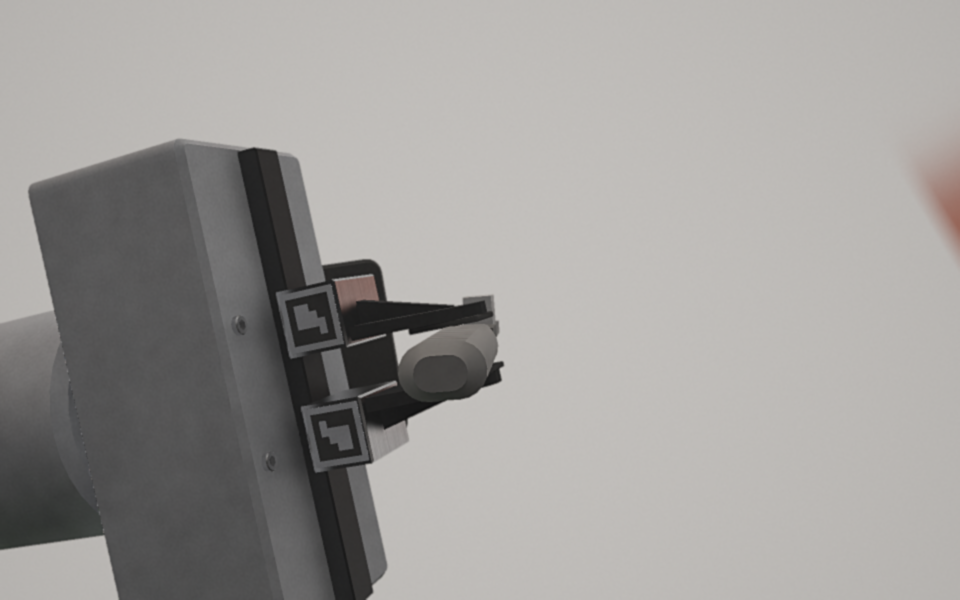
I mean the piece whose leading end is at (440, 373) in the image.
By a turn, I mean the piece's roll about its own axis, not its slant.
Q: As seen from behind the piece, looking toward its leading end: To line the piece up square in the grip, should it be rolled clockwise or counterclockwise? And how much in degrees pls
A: 7.8° clockwise
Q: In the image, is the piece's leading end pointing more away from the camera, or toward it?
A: toward
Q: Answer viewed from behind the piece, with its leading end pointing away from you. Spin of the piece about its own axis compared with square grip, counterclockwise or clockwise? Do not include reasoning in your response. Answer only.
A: counterclockwise
